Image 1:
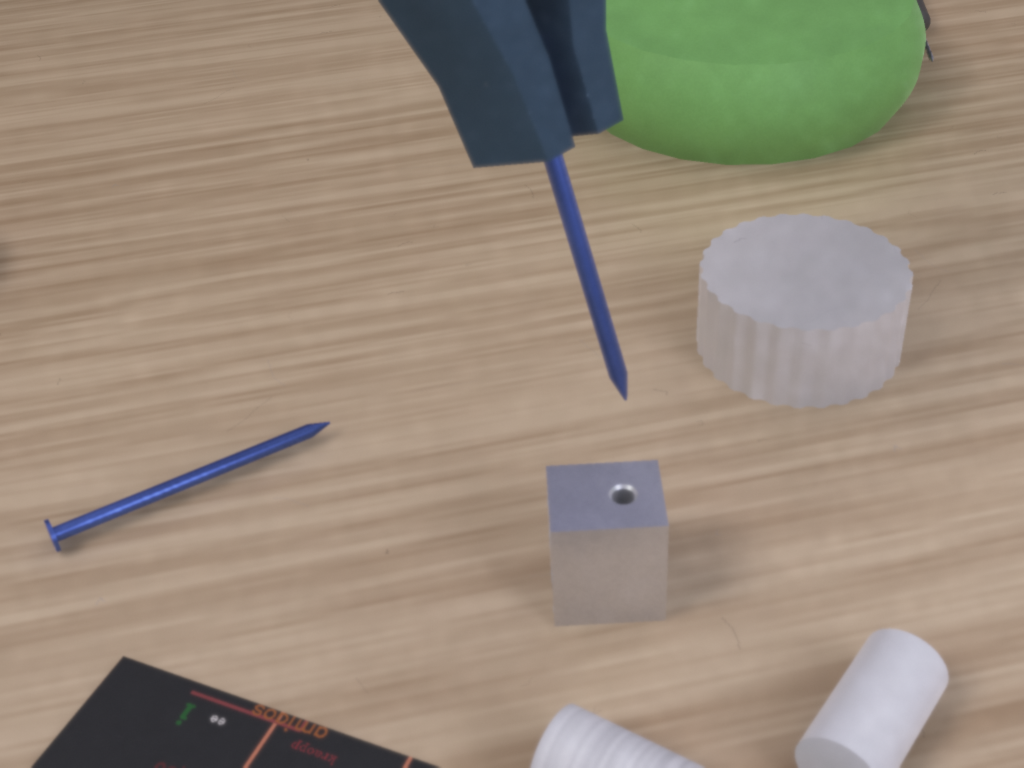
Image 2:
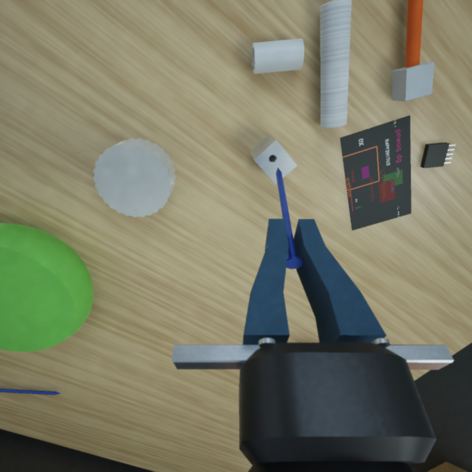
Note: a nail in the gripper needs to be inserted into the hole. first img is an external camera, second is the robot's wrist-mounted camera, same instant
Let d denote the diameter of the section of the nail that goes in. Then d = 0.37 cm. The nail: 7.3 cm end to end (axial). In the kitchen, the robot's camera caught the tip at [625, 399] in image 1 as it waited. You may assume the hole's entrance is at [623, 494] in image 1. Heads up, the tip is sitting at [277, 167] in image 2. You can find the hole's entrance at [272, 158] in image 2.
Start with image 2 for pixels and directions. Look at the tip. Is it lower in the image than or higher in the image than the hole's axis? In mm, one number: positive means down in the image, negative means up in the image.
0.1

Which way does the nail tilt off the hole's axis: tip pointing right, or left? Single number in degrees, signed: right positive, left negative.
3

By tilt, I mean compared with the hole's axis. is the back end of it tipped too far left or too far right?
left
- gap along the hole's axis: 25.2 mm
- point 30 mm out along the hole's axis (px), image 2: [280, 169]
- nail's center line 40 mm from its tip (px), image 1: [569, 212]
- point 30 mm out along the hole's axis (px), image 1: [623, 383]
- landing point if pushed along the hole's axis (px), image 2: [271, 159]

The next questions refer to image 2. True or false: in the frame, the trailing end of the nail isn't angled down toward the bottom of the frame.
False
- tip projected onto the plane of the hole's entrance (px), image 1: [625, 492]

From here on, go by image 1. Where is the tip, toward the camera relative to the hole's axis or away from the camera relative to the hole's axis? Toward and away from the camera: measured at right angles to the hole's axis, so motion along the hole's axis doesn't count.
away

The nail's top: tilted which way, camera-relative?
Away from the camera.

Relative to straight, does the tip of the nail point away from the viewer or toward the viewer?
toward
